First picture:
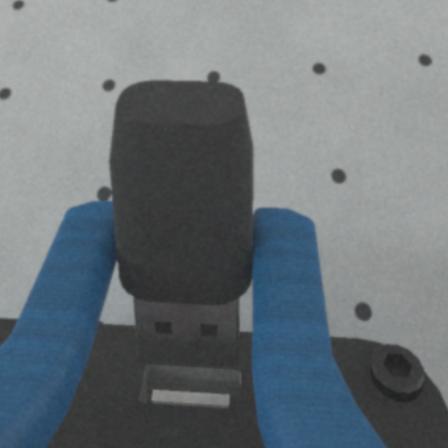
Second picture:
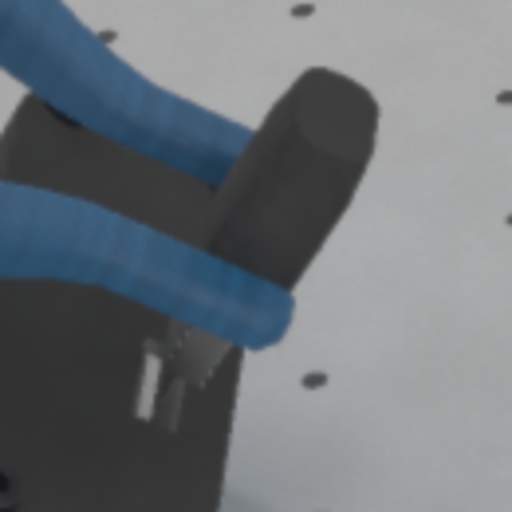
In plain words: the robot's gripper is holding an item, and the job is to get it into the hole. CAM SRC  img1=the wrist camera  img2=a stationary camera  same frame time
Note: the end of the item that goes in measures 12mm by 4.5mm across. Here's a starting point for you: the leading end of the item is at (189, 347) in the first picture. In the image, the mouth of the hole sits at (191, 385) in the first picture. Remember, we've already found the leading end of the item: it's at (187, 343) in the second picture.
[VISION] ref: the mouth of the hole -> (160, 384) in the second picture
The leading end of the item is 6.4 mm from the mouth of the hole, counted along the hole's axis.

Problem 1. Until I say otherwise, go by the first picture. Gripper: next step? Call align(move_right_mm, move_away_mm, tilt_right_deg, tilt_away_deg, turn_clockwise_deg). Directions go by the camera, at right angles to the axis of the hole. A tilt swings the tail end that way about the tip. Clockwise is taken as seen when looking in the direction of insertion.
align(0.0, 0.0, 0, 0, 0)

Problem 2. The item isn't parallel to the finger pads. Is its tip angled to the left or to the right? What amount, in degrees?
0.0°
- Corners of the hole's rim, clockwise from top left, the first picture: (145, 364), (241, 370), (240, 409), (138, 402)
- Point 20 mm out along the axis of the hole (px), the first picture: (186, 259)
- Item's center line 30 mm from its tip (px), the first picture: (181, 134)
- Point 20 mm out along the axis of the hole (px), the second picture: (246, 254)
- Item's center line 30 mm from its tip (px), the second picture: (319, 142)
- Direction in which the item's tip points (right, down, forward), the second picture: [-0.56, 0.63, 0.54]
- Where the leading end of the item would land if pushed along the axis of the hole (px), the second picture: (160, 384)
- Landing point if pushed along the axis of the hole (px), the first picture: (191, 385)
